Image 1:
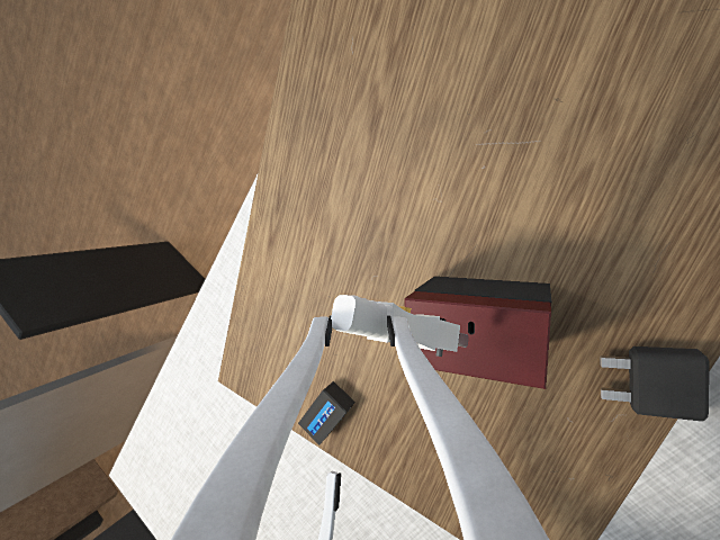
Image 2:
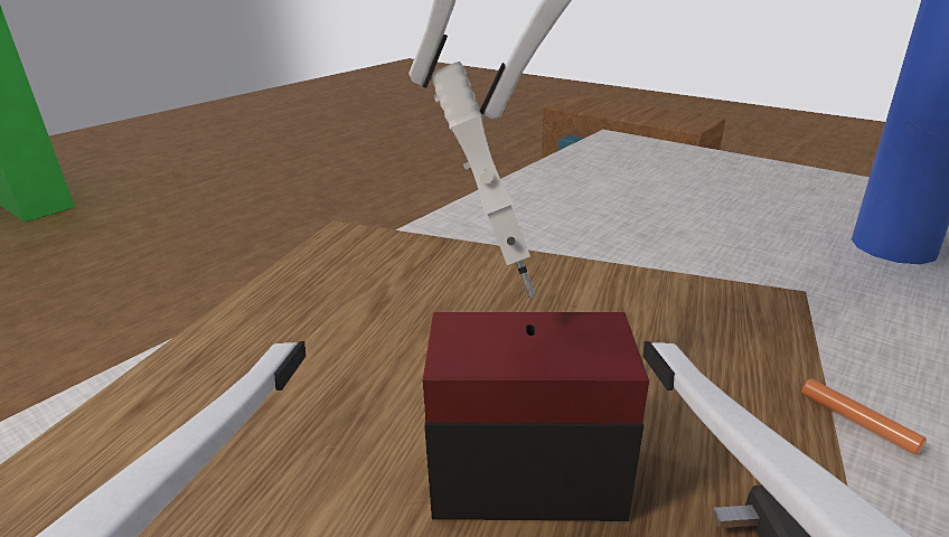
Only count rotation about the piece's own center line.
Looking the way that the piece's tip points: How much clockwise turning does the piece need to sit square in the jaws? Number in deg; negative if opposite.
-14

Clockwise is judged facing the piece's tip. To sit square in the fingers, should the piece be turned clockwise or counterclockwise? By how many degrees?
Clockwise, 14°

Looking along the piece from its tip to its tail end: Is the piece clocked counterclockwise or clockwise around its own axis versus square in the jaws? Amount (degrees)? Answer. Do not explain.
Counterclockwise, 14°
